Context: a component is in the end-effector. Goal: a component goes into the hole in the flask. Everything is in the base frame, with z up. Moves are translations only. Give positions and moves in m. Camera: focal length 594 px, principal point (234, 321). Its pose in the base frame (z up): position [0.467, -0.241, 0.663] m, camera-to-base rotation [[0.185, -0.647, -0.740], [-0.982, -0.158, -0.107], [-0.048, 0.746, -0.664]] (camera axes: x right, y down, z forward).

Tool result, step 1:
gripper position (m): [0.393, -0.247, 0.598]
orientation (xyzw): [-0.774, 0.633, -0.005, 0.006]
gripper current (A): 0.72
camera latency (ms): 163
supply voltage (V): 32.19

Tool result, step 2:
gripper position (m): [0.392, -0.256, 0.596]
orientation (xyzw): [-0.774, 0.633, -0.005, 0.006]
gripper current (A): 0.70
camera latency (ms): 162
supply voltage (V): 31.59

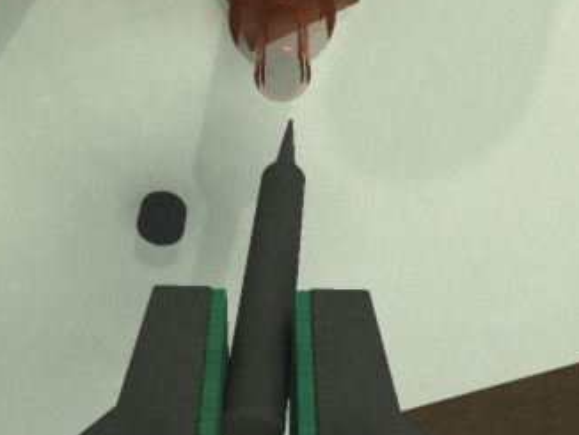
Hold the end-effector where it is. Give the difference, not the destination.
[0.000, 0.000, 0.000]
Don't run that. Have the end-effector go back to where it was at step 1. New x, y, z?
[0.393, -0.247, 0.598]
